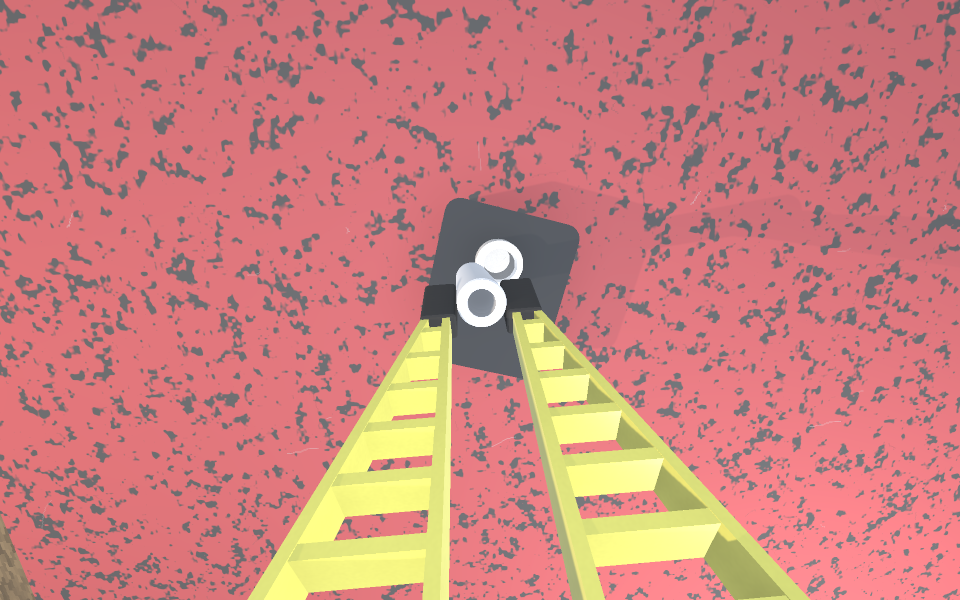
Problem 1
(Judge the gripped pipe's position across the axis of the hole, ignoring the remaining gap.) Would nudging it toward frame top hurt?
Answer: No
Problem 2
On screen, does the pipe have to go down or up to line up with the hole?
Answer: Up
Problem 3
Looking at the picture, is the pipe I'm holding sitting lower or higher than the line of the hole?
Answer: lower
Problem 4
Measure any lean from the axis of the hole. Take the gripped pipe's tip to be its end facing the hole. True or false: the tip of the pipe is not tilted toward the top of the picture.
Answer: True
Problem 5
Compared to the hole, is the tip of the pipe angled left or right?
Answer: Left.
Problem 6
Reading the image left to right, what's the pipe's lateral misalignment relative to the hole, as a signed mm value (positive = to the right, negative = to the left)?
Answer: -14 mm
